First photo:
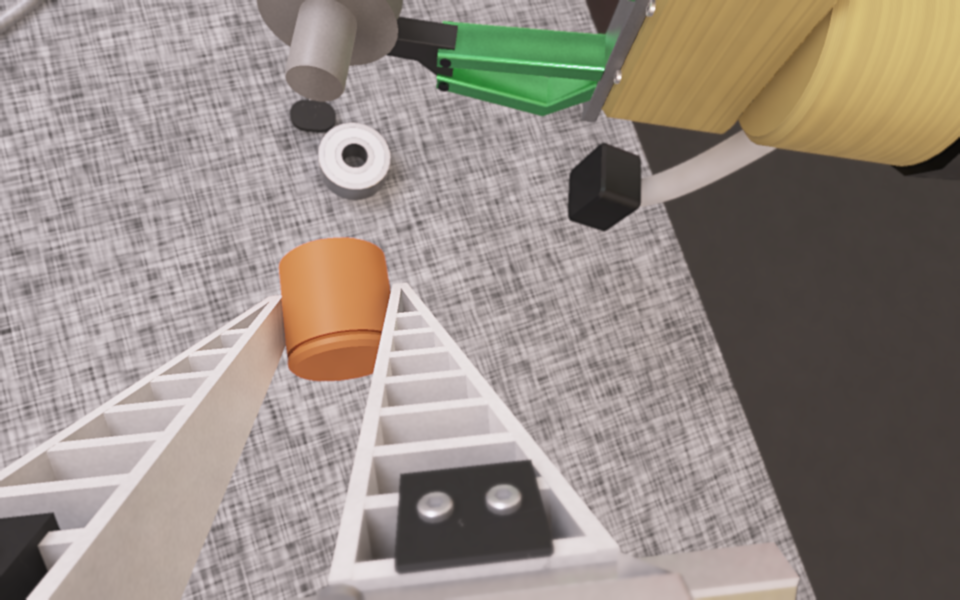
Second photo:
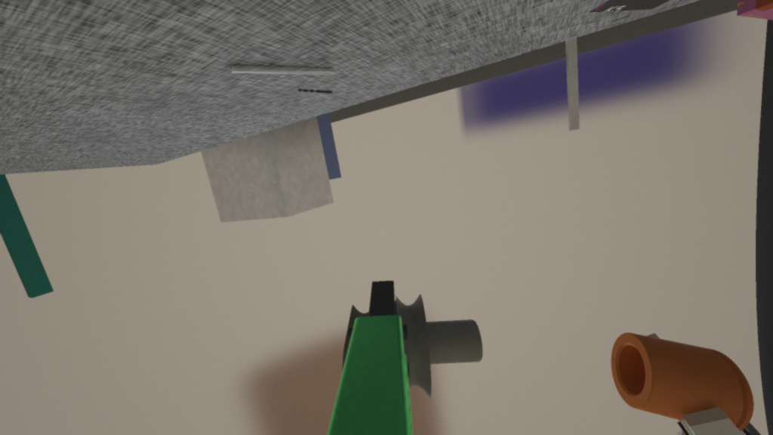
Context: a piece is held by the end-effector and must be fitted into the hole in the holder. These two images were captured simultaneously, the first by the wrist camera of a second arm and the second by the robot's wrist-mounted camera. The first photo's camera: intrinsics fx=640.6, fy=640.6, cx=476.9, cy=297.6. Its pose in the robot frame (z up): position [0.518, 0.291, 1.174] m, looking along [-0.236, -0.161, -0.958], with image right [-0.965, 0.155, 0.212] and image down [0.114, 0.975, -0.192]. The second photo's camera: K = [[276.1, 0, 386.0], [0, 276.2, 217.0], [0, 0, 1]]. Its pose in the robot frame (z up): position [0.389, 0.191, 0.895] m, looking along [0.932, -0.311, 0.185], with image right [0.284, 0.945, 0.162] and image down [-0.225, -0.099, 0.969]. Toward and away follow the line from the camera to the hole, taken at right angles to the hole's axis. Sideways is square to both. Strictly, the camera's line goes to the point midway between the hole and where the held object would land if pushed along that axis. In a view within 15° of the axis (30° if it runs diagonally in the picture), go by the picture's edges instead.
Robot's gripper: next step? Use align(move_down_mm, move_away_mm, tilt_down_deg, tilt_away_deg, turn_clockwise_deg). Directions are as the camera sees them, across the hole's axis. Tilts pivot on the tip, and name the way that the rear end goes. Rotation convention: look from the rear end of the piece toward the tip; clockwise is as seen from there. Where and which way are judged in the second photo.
align(-3.0, -0.4, -15, 9, 0)
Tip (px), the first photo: [314, 84]
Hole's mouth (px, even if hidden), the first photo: [332, 263]
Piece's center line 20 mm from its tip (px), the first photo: [325, 32]
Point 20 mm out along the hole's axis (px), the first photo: [325, 202]
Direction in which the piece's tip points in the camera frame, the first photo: [-0.10, 0.94, -0.32]
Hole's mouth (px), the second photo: [629, 368]
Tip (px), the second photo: [476, 340]
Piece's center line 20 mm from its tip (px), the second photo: [435, 342]
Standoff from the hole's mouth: 62 mm
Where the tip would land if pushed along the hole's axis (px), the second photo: [629, 375]
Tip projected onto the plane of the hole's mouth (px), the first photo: [337, 258]
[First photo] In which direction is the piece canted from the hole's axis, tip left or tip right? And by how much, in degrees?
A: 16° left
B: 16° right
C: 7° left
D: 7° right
A
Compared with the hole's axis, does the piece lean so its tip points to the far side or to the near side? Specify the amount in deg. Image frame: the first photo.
7° to the far side
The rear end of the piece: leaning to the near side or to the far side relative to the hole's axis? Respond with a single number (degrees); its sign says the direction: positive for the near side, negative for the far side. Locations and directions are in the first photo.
7
